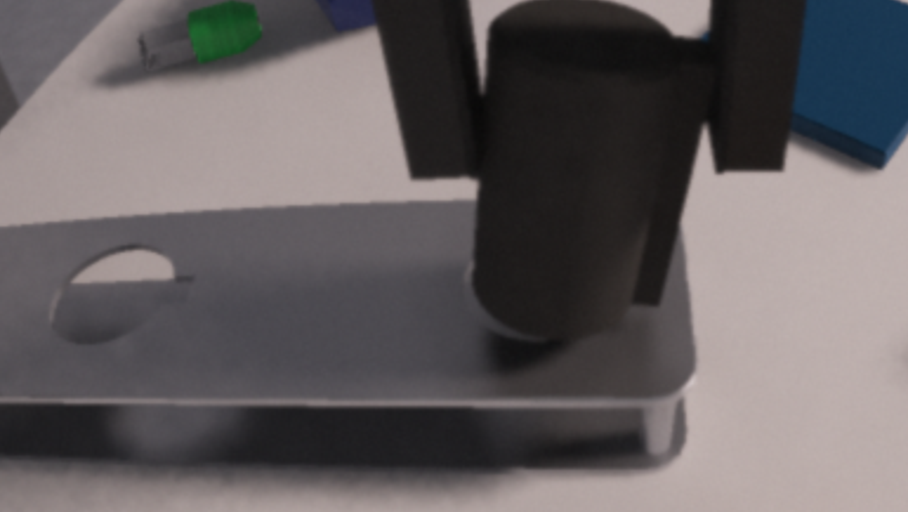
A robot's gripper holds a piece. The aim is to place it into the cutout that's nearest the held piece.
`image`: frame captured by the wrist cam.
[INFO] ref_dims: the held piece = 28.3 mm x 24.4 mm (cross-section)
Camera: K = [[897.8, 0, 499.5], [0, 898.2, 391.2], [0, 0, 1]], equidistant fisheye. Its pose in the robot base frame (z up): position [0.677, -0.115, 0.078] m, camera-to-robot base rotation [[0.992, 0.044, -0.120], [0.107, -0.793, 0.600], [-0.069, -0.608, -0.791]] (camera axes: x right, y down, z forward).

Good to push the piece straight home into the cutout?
No. Tilt the piece's tail end 8° left and 4° towards the camera, pivoting on its tip. Shift the piece 2 mm left and 6 mm away from the camera. Then slide it straight in.
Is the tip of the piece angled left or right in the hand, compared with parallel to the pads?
Left
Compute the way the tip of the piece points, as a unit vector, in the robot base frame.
[-0.13, -0.08, -0.99]
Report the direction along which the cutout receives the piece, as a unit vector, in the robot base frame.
[0.00, 0.00, -1.00]
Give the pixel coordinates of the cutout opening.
(538, 282)
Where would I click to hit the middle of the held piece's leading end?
(551, 288)
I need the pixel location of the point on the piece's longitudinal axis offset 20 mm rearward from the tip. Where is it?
(567, 180)
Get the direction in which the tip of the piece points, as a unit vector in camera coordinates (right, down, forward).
[-0.07, 0.66, 0.75]
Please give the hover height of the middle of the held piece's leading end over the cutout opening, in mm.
5
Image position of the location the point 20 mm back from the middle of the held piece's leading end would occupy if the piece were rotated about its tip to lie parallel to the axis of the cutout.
(547, 186)
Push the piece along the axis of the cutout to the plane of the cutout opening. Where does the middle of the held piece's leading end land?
(552, 310)
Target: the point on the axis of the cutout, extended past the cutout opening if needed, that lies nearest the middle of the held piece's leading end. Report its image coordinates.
(537, 260)
